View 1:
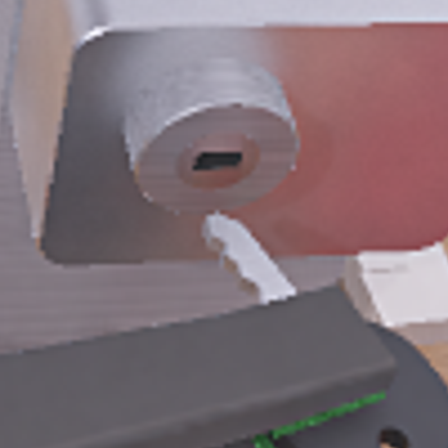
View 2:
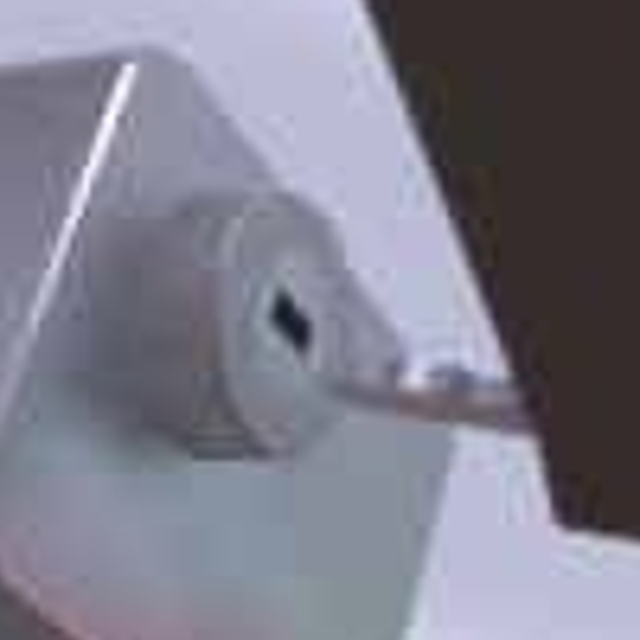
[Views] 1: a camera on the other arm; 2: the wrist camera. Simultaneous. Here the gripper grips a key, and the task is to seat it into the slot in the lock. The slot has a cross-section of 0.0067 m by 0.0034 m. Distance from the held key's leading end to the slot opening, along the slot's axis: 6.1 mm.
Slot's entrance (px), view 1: (217, 160)
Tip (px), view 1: (209, 221)
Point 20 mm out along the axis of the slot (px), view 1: (252, 271)
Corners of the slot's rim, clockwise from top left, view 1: (196, 153), (243, 151), (238, 168), (192, 169)
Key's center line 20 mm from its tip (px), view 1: (291, 325)
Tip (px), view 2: (326, 371)
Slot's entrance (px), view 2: (291, 323)
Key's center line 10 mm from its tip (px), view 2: (442, 390)
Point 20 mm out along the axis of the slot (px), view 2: (499, 316)
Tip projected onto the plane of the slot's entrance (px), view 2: (265, 373)
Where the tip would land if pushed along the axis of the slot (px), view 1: (200, 189)
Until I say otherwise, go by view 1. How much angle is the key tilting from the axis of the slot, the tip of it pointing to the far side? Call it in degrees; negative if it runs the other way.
-7
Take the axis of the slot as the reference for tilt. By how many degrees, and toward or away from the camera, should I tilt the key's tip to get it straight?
7 degrees, away from the camera.
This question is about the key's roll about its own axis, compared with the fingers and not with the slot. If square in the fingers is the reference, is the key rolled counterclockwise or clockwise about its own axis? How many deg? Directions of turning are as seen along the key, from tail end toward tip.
0°
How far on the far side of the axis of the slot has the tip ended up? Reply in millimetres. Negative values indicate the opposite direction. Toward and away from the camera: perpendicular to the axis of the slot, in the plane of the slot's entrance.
5
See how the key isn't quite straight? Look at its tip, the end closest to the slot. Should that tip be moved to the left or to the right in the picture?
Right
